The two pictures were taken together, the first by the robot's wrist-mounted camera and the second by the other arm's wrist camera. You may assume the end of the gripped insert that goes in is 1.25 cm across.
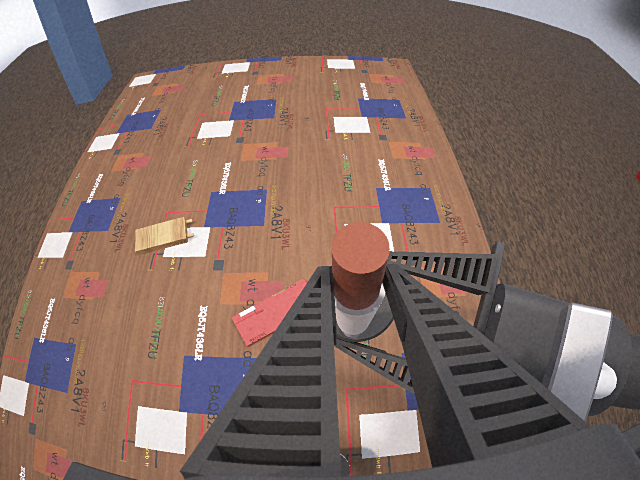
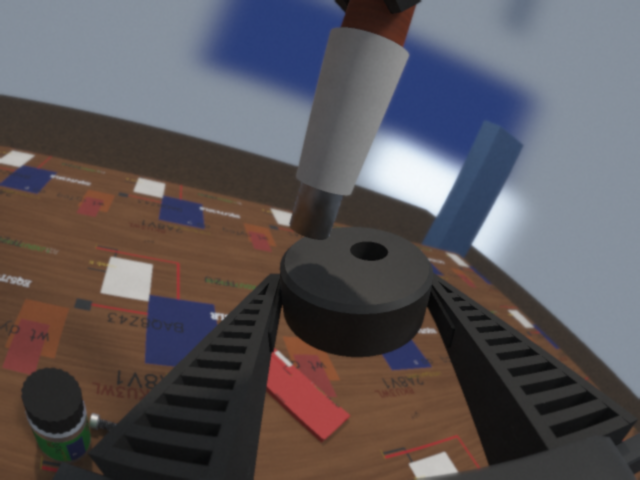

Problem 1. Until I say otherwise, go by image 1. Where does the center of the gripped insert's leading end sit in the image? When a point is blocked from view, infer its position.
(352, 326)
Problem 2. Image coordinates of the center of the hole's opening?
(350, 289)
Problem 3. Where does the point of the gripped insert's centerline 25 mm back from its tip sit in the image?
(354, 312)
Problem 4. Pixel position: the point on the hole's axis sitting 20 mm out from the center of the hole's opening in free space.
(353, 287)
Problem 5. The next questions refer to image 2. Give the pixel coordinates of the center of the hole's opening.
(369, 250)
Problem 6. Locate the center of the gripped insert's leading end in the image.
(308, 230)
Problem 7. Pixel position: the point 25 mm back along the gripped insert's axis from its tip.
(334, 150)
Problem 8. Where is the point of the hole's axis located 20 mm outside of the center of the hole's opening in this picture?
(373, 193)
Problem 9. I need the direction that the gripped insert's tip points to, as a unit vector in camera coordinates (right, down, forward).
[-0.30, 0.89, 0.34]
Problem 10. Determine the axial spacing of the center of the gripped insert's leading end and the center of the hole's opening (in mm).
10.7
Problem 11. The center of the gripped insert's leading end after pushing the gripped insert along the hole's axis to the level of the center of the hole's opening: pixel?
(309, 261)
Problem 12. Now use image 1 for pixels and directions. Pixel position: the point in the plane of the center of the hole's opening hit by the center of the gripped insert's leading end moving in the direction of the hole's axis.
(351, 325)
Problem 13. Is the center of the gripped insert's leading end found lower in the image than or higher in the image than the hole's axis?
Lower
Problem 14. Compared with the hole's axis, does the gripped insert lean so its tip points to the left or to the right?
Right
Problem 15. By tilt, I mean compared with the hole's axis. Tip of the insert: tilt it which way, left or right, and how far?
2° to the left
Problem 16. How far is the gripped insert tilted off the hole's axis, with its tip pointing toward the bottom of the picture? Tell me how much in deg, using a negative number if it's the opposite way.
19
